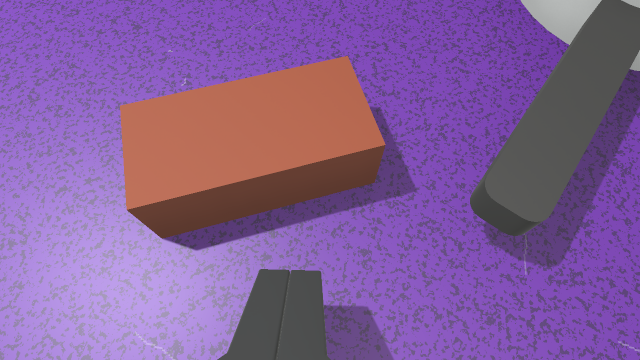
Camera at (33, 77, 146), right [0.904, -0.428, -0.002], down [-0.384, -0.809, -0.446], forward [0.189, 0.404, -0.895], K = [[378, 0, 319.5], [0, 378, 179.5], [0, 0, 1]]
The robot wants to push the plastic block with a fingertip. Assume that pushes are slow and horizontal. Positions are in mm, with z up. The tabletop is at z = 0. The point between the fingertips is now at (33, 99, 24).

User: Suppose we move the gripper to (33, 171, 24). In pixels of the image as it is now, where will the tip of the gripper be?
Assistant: (215, 125)

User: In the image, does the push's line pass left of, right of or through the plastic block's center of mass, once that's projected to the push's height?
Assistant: Left of it

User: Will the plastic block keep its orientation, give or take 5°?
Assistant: No.
